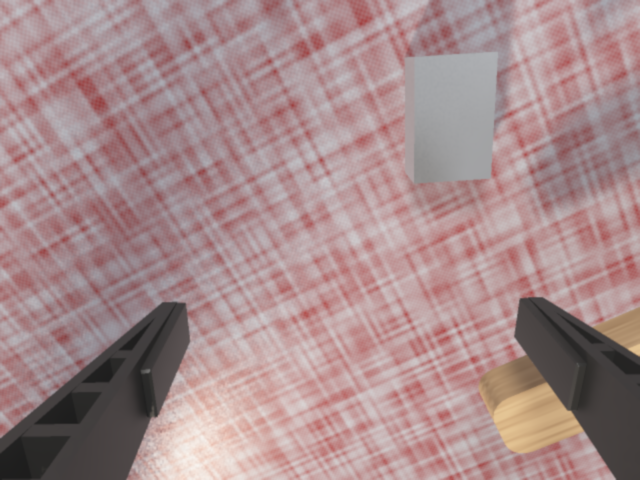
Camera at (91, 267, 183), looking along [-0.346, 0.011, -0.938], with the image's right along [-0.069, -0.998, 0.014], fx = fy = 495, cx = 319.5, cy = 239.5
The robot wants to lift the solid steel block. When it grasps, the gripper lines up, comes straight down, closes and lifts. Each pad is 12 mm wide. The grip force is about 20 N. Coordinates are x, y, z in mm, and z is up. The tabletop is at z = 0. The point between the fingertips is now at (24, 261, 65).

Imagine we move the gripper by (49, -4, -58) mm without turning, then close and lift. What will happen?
A finger hits the solid steel block on the way in.

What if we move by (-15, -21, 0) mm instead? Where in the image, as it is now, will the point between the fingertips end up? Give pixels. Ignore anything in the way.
(429, 362)

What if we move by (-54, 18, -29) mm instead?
(304, 414)
